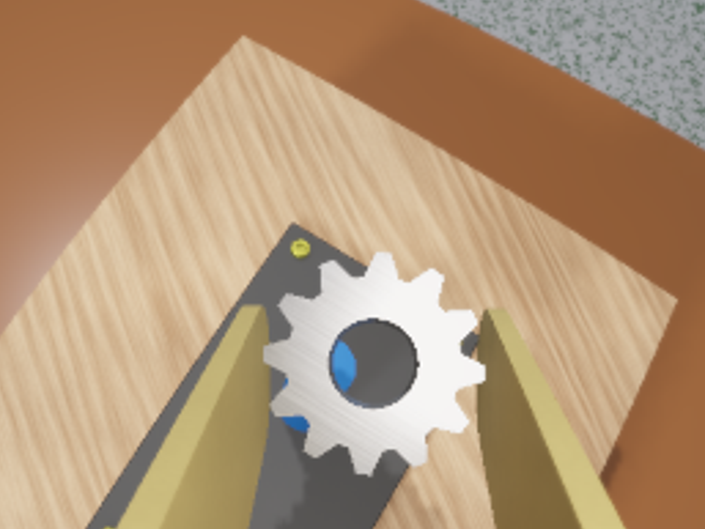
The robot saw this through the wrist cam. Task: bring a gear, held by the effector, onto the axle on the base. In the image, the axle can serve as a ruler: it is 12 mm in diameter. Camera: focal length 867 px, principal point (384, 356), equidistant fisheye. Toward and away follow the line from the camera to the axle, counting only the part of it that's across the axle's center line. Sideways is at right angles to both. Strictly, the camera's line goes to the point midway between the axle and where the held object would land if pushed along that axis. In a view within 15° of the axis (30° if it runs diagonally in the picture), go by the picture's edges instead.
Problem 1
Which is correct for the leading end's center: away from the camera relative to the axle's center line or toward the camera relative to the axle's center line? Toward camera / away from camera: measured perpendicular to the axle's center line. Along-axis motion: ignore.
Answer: Toward

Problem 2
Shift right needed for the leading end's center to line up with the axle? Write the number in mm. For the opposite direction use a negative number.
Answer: -7.3

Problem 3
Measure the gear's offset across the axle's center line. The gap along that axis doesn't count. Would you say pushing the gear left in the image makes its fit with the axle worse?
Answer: No

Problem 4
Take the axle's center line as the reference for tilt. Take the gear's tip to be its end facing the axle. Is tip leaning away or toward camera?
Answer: away

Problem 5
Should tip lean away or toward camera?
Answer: toward

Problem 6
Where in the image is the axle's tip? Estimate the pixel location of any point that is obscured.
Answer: (323, 366)

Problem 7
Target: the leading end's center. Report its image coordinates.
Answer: (373, 363)

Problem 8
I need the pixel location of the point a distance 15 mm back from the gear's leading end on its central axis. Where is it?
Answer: (373, 363)

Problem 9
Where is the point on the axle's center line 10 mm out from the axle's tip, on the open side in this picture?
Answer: (331, 350)

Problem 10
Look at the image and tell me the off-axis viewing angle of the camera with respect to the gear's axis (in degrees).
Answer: 0.2 degrees

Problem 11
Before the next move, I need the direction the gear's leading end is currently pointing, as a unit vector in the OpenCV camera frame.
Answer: [-0.01, 0.00, 1.00]

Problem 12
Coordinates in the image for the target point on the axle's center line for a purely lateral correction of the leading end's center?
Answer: (340, 330)

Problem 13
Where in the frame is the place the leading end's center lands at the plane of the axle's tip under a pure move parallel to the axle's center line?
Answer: (352, 395)

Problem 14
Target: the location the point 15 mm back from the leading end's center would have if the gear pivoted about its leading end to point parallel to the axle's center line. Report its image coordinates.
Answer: (392, 333)
